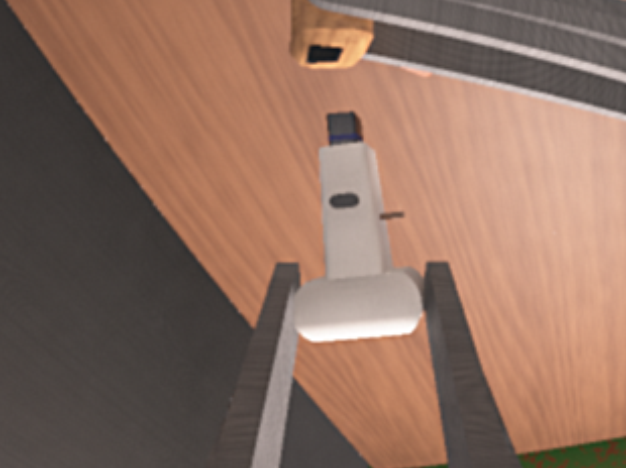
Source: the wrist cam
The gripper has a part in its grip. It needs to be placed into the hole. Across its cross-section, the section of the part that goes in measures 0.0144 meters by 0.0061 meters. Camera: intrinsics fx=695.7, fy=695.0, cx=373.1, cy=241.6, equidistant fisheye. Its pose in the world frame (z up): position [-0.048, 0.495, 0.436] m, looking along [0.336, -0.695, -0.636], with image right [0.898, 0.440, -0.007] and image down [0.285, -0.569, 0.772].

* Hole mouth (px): (324, 55)
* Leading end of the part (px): (344, 116)
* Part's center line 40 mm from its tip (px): (363, 295)
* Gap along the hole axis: 14.3 mm
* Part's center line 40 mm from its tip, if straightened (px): (346, 296)
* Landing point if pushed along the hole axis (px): (344, 55)
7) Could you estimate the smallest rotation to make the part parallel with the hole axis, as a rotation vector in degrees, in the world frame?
[1, -4, -3]
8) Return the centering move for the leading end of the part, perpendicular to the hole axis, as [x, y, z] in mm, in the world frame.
[-4.3, -1.4, 0.6]
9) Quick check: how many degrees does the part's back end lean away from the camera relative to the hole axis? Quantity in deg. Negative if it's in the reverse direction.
1
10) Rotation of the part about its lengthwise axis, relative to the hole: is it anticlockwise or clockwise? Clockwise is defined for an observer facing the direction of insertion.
Anticlockwise
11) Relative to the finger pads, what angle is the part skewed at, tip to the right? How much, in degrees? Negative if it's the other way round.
-6
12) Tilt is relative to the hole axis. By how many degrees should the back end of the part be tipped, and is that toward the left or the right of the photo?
6°, toward the left.
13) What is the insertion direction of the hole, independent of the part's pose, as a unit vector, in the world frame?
[-0.29, 0.55, -0.78]
